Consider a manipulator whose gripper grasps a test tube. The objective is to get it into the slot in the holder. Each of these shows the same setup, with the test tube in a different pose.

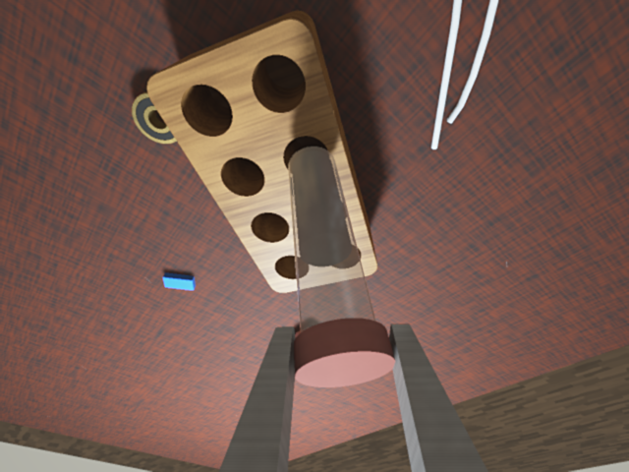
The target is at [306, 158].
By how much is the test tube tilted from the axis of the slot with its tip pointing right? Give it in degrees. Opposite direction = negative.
-7.7
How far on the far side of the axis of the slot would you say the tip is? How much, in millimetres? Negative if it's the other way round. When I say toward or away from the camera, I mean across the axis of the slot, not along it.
-1

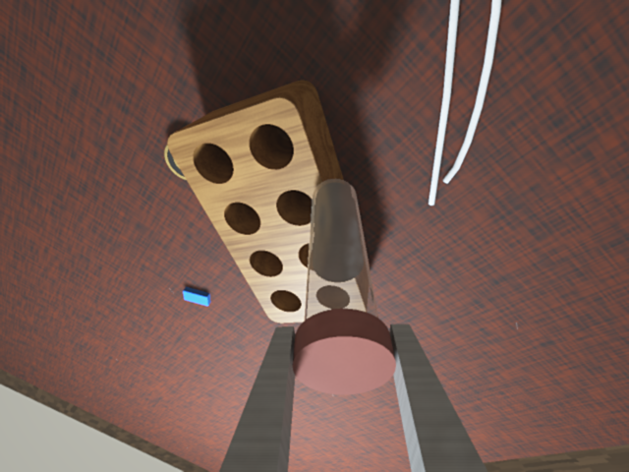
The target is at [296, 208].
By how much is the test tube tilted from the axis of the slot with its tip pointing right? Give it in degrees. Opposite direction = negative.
-9.4
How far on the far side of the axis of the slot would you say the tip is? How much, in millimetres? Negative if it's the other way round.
-20

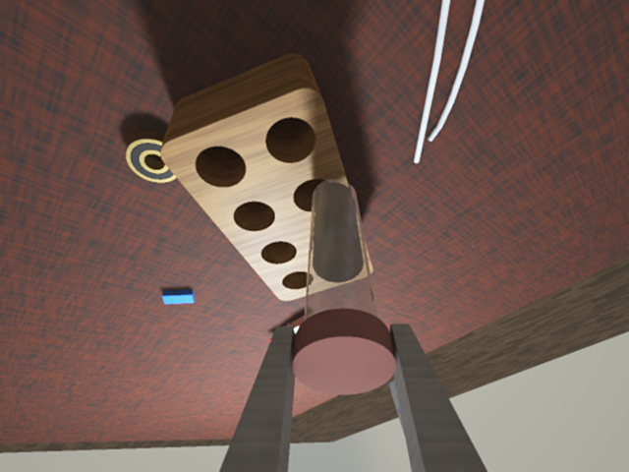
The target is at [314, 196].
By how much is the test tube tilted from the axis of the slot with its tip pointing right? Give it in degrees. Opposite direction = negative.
7.2
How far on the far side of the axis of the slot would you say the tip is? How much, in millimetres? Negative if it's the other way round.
-3

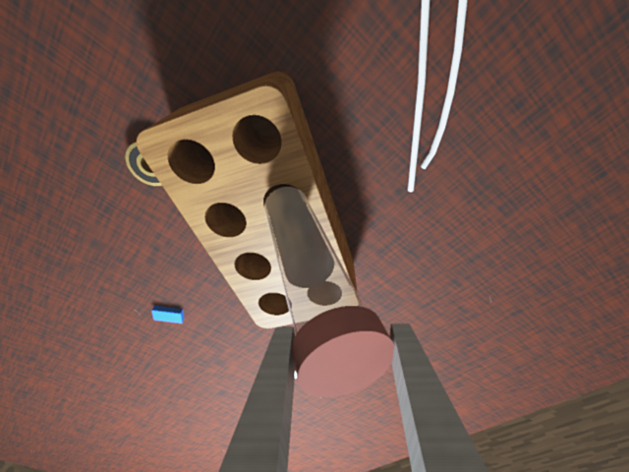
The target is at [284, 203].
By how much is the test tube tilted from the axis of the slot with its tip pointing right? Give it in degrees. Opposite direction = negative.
-15.0
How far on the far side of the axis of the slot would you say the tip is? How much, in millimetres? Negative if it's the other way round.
-2

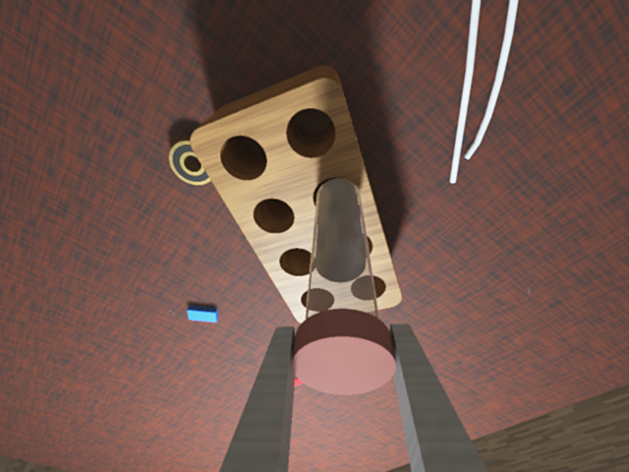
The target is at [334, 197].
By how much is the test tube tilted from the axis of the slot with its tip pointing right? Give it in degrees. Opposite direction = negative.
1.4
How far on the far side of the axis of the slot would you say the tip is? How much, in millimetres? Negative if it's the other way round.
-2

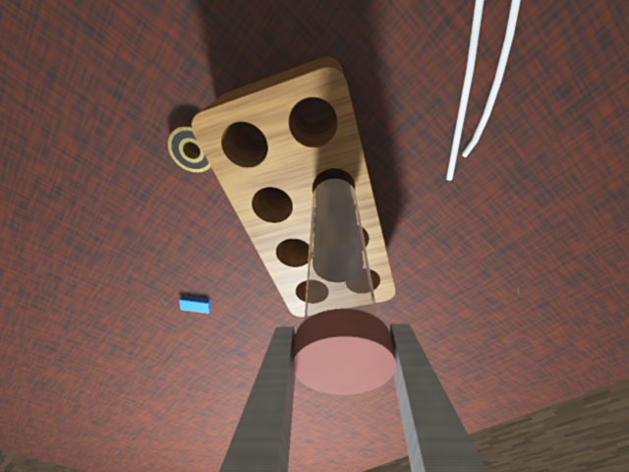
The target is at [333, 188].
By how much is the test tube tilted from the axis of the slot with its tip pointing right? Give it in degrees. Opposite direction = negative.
0.0
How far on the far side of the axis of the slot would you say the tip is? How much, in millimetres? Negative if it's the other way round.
2

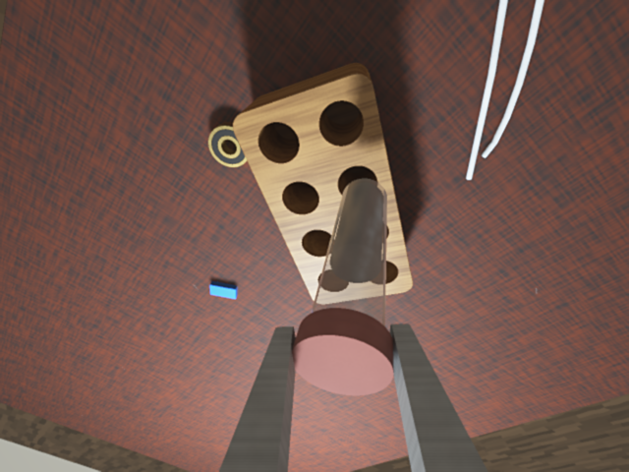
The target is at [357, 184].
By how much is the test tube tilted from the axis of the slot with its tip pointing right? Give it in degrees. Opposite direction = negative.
5.8
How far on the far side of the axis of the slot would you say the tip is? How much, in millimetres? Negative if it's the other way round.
-4
